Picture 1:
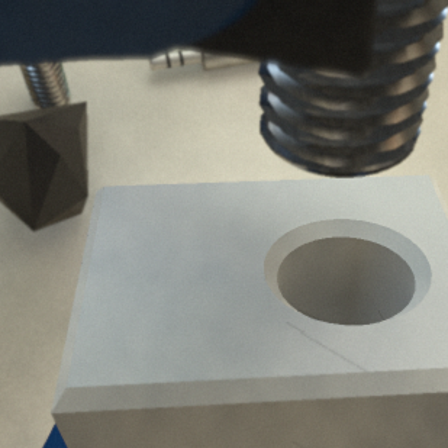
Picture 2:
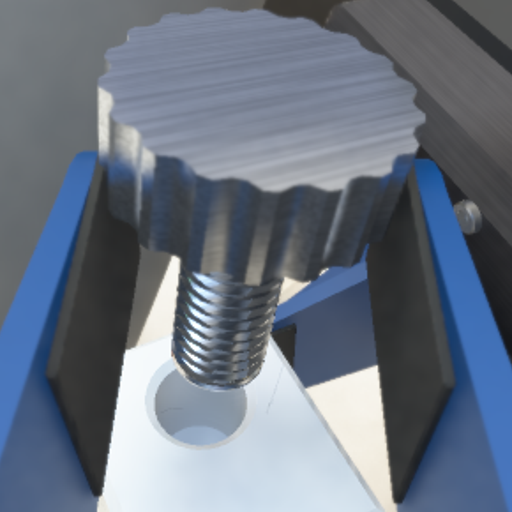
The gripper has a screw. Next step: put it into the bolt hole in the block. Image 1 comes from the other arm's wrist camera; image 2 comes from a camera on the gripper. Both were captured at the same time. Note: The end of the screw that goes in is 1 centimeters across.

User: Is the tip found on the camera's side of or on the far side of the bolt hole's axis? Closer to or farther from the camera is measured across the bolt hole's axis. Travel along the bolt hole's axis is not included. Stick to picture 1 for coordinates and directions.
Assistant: Camera's side

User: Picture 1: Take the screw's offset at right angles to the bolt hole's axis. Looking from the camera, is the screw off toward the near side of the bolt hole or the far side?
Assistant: Near side

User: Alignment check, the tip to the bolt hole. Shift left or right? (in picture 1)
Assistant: Right

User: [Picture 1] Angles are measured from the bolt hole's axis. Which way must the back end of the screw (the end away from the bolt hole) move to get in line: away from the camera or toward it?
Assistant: Away from the camera

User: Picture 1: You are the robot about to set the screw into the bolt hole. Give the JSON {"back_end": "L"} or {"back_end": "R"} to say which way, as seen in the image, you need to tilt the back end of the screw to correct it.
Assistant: {"back_end": "L"}

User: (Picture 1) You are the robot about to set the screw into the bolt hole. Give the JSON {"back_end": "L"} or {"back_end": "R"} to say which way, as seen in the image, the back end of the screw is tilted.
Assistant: {"back_end": "R"}
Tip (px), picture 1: (338, 132)
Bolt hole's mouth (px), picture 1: (347, 267)
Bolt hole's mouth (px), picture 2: (201, 397)
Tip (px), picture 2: (217, 353)
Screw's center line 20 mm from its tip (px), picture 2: (242, 212)
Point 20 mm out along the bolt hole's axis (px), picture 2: (204, 289)
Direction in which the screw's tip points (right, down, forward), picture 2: [-0.14, 0.73, 0.67]
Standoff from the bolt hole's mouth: 11 mm
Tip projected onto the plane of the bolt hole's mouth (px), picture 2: (214, 406)
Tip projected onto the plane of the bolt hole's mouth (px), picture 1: (326, 275)
